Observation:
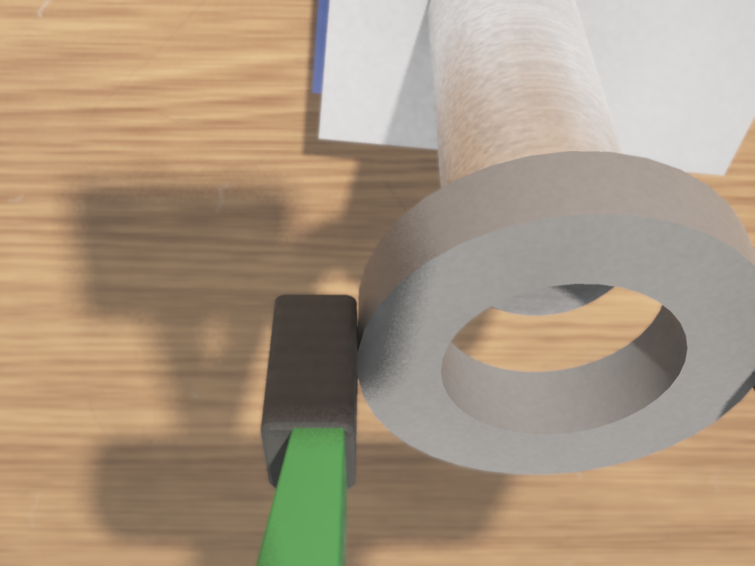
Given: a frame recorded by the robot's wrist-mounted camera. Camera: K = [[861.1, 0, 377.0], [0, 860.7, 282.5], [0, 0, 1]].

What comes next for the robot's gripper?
It's lined up and straight, so slide it straight on.
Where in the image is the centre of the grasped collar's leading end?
[550, 302]
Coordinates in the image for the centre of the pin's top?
[546, 260]
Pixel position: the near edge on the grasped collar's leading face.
[522, 155]
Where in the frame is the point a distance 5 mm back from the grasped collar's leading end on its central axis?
[556, 334]
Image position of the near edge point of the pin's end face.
[535, 199]
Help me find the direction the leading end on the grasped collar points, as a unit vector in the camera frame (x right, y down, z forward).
[0.00, -0.73, 0.69]
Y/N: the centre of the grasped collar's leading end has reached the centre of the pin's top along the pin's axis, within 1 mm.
no
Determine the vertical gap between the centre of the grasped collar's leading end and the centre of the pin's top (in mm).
7.6
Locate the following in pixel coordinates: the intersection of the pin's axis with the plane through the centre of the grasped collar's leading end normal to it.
[555, 304]
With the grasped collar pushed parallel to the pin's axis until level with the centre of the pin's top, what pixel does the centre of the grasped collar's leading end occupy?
[541, 258]
